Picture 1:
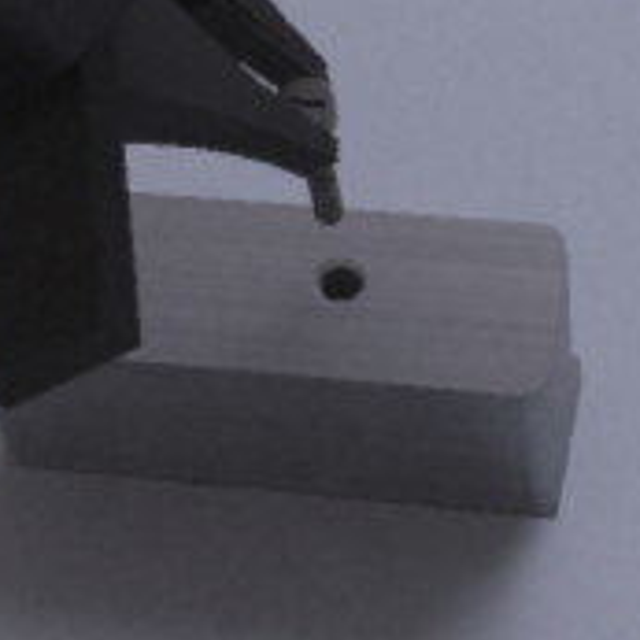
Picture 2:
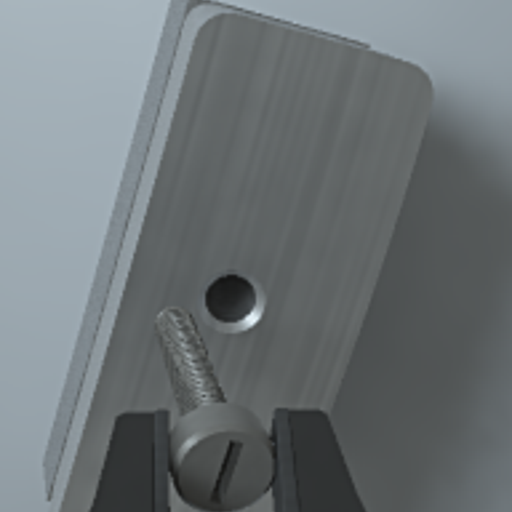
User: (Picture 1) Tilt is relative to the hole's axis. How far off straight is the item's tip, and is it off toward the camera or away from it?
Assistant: 6°, away from the camera

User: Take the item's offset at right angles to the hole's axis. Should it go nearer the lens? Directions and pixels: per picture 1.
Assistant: Yes
